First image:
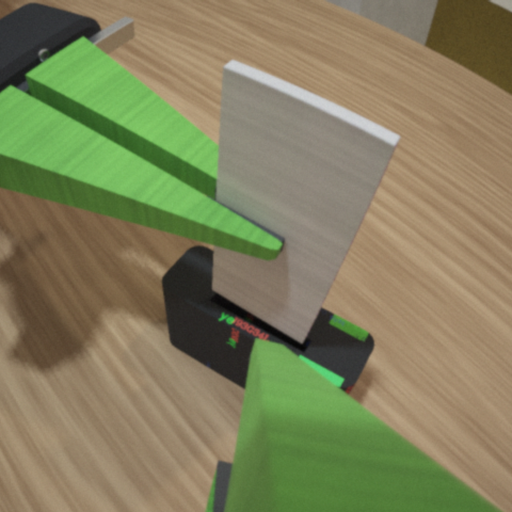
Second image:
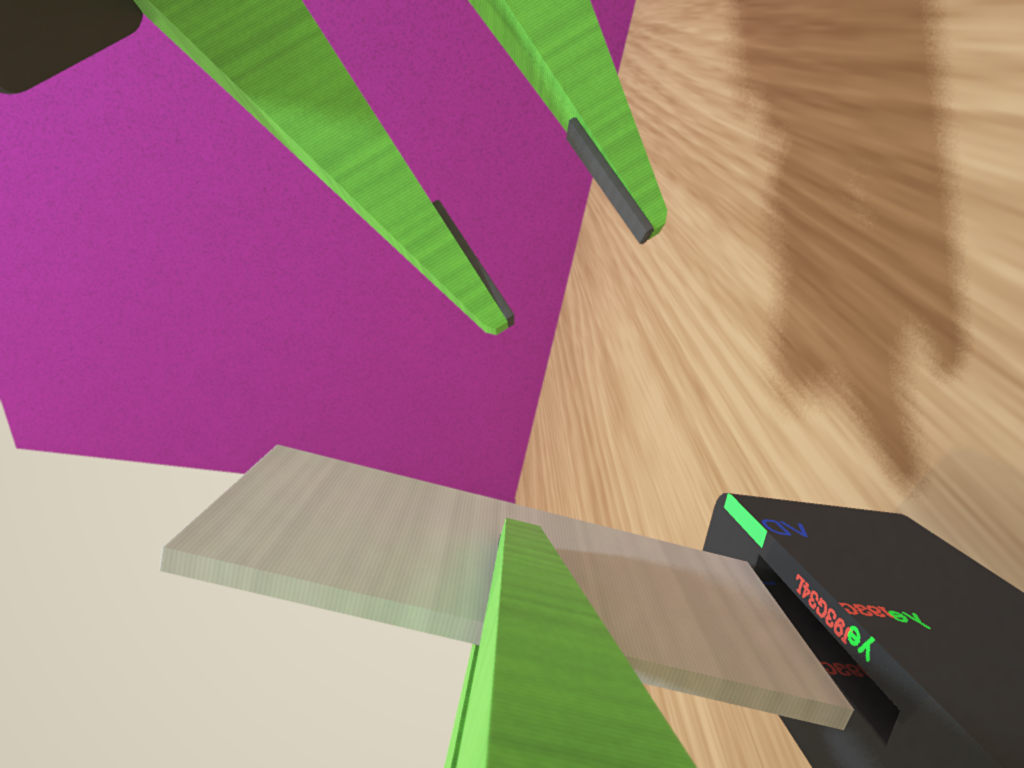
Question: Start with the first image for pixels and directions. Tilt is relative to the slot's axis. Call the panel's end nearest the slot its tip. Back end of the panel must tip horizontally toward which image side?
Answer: Left

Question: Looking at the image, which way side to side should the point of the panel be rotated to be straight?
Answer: Right

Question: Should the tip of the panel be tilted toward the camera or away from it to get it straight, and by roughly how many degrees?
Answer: Toward the camera, 7°

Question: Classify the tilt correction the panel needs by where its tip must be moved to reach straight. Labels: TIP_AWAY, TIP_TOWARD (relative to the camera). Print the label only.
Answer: TIP_TOWARD

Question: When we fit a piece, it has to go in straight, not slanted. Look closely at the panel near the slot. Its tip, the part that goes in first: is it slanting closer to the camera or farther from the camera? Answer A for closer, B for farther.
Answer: B

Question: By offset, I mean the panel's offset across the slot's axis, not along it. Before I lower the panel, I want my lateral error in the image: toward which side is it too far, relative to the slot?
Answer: The left.
